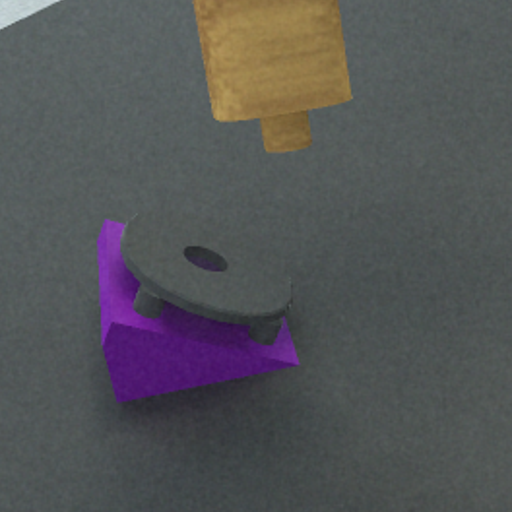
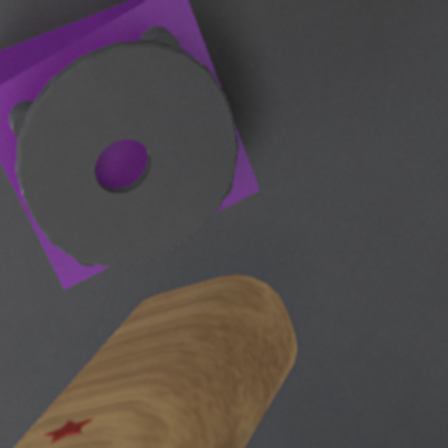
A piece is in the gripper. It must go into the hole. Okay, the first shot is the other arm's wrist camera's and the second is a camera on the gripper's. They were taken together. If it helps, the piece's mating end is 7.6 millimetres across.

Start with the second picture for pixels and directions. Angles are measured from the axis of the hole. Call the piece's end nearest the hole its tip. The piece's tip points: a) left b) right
b
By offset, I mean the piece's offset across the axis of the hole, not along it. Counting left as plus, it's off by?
-9 mm
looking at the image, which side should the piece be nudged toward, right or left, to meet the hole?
left
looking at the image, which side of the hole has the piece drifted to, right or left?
right
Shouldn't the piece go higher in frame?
Yes
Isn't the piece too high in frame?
No
